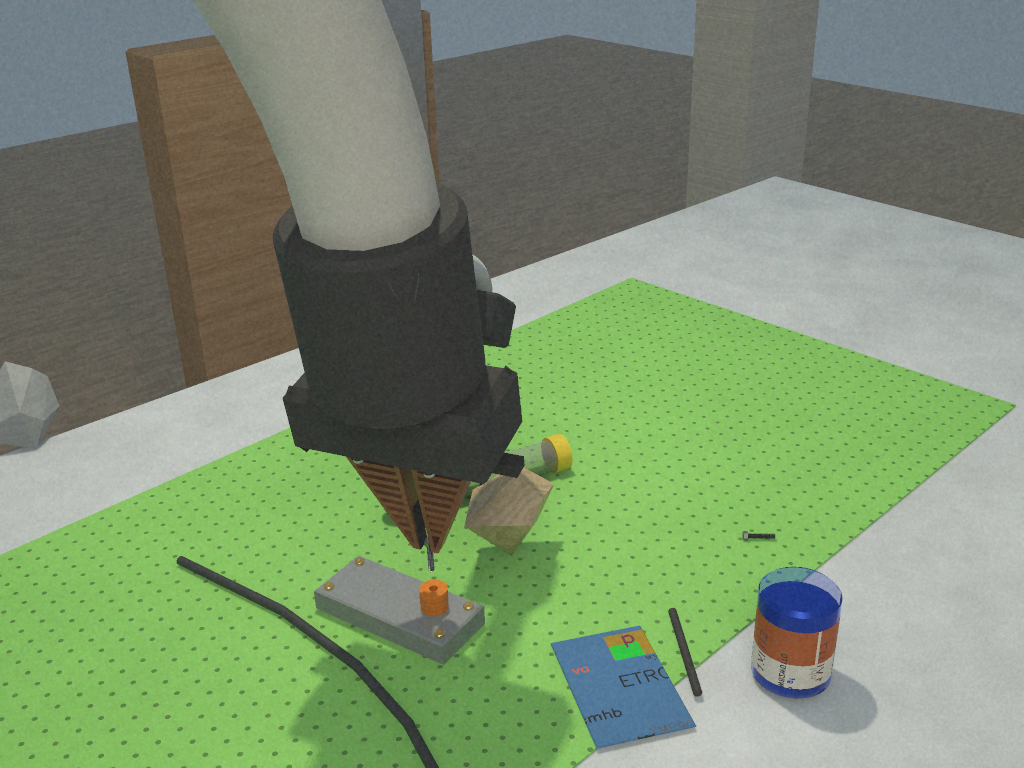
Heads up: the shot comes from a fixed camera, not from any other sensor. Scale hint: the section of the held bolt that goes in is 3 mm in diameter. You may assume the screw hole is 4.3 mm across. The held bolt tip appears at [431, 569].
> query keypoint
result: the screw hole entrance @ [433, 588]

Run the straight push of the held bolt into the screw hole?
Yes. It's lined up and straight, so guide it straight in.

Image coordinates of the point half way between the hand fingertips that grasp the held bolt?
[428, 545]

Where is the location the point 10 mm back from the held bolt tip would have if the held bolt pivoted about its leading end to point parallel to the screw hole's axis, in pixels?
[430, 552]

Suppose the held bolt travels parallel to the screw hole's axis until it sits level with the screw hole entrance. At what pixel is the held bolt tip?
[432, 588]
